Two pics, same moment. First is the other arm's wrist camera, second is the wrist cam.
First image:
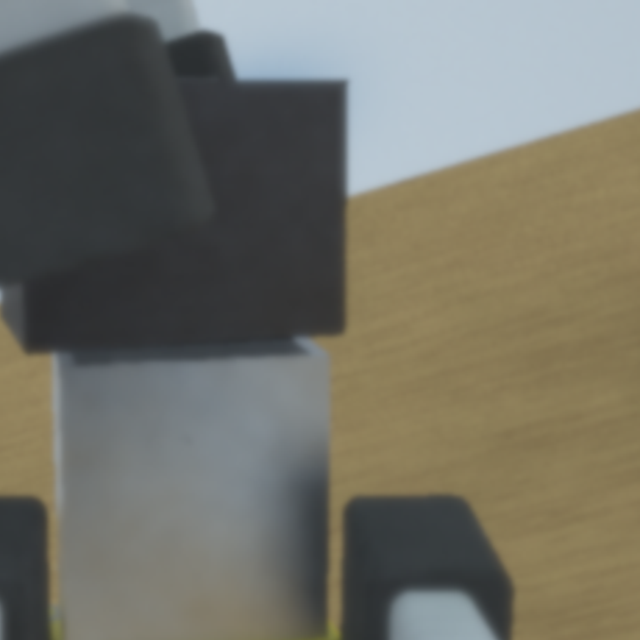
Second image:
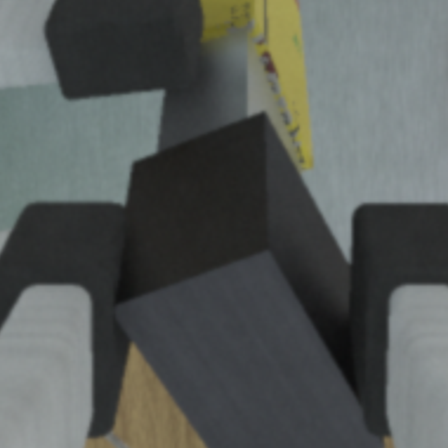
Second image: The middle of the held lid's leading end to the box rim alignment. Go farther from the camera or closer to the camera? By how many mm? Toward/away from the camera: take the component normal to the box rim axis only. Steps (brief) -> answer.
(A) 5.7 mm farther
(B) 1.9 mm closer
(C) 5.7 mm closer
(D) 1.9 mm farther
The second image: leading end at (252, 227), box rim at (235, 234)
The first image: leading end at (167, 328), box rim at (186, 348)
Let g be the gap along the axis, d the offset away from the second image's camera, and s the offset to the right in the second image
s ≈ 1.9 mm
In the second image it looks -0.7 mm out along the axis: 0.64 g + 0.77 d - 0.01 s = -0.7
In the first image it looks 1.7 mm out along the axis: 0.98 g - 0.04 d + 0.21 s = 1.7
Solving: g = 1.2 mm, d = -1.9 mm
Answer: D
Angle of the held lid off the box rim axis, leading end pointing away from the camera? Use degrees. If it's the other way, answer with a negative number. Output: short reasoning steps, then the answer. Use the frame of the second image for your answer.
Leading end at (252, 227)
20 mm back along its center line: (253, 373)
If it were straight, that would be at (253, 372)
The difference has a component of 0.9 px farther from the camera
At about 8.09 px/mm, that's 0.9 / 8.09 = 0.1 mm
Its back end leans asin(0.1 / 20) = 0° that way
Answer: 0
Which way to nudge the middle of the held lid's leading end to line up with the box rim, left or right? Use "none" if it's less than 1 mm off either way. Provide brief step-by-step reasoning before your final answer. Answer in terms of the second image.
Leading end at (252, 227), box rim at (235, 234)
Gap along the axis ≈ 1.3 mm
Pushed straight on, it lands at (252, 219)
Its miss has a component of 17.3 px right
Scale that way ≈ 9.28 px/mm
Offset = 17.3 / 9.28 = 1.9 mm
Answer: left
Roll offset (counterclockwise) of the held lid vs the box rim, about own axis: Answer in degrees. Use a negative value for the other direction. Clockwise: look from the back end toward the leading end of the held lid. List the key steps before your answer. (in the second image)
Across its leading end, its midline runs from (189, 250) to (317, 203)
Matched to the box rim, that would run from (186, 245) to (319, 209)
So it's rolled about 6° counterclockwise
Answer: 6
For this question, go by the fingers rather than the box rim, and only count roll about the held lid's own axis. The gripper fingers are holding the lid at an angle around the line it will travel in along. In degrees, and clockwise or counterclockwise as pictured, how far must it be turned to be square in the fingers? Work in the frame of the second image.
25 degrees, clockwise
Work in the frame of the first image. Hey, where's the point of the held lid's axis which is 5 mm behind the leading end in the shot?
(166, 270)
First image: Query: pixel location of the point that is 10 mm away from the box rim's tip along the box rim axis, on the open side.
(185, 229)
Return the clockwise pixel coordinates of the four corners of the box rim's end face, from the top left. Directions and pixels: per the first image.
(51, 341), (298, 330), (329, 355), (58, 368)
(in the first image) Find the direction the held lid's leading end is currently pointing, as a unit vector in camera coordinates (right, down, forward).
[0.01, 0.99, 0.14]
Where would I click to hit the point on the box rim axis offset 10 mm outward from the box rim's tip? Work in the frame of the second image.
(234, 300)
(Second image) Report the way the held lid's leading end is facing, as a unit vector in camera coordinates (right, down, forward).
[-0.02, -0.46, 0.89]
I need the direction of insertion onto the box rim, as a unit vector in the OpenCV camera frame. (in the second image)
[-0.02, -0.46, 0.89]
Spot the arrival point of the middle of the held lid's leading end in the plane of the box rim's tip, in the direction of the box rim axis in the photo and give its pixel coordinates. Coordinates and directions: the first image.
(167, 342)
